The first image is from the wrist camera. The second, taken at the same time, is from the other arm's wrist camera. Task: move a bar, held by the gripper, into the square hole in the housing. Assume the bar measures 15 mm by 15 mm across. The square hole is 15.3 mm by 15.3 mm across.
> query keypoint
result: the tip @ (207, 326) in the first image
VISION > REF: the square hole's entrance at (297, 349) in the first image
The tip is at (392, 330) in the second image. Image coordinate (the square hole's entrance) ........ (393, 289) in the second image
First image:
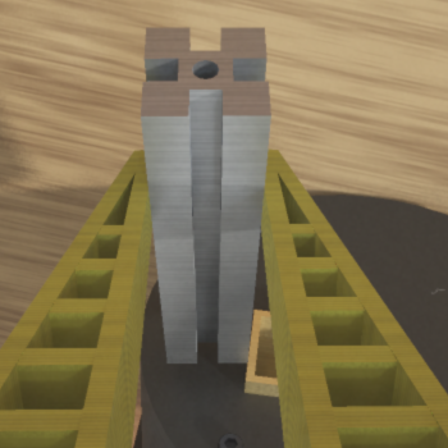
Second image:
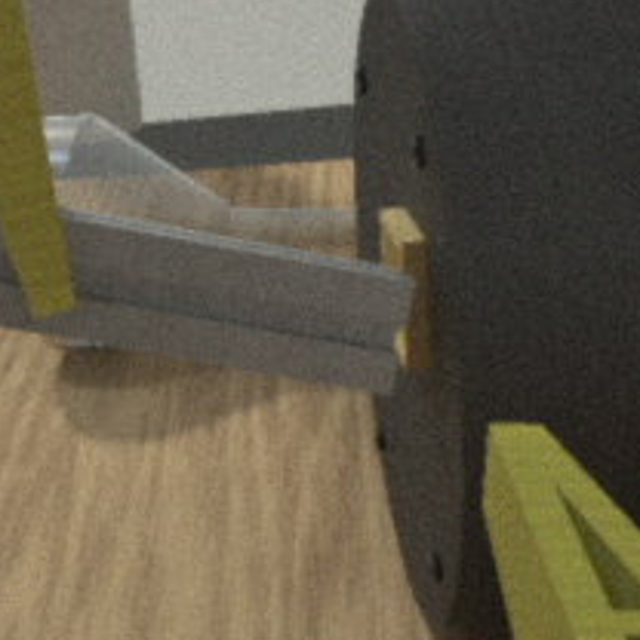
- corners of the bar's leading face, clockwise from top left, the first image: (169, 292), (245, 292), (247, 362), (167, 363)
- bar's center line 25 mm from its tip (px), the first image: (206, 258)
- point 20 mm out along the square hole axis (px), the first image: (309, 273)
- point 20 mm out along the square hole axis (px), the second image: (251, 303)
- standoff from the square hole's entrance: 2.9 mm
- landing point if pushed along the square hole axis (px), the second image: (414, 328)
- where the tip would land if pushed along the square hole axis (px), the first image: (206, 337)
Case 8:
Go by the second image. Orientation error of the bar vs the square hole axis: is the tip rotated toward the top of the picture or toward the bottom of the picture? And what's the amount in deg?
16° down
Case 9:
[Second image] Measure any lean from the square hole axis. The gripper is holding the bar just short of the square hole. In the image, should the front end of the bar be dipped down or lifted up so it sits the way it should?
up
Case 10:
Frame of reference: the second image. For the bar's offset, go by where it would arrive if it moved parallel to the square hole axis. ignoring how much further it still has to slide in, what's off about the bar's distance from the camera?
it's too close
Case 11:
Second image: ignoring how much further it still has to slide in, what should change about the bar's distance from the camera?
make it farther
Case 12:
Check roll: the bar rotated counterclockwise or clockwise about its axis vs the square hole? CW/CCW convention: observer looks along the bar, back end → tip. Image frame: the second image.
counterclockwise
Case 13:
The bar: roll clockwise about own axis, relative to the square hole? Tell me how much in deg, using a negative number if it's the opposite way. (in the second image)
-8
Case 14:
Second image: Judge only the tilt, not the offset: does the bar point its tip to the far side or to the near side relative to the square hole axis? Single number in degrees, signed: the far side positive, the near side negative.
5
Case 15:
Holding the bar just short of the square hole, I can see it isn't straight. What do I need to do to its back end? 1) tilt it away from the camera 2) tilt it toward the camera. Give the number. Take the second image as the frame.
1
